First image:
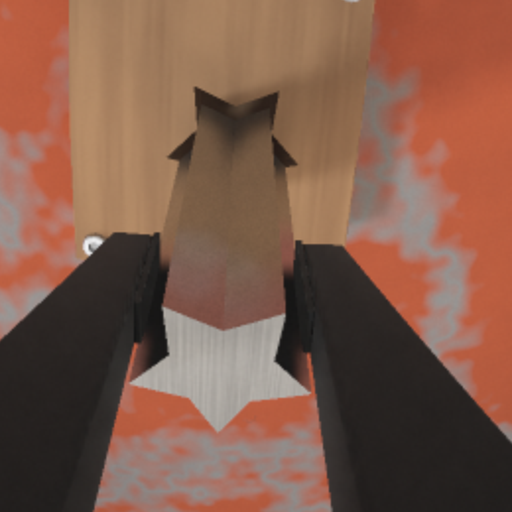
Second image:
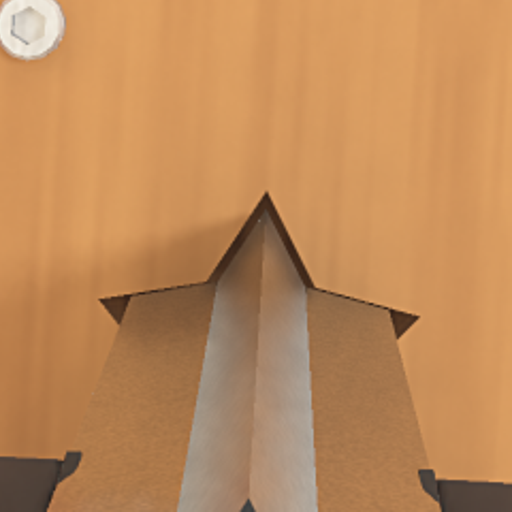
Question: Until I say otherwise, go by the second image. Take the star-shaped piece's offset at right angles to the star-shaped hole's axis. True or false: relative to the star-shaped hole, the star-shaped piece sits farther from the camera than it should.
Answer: False
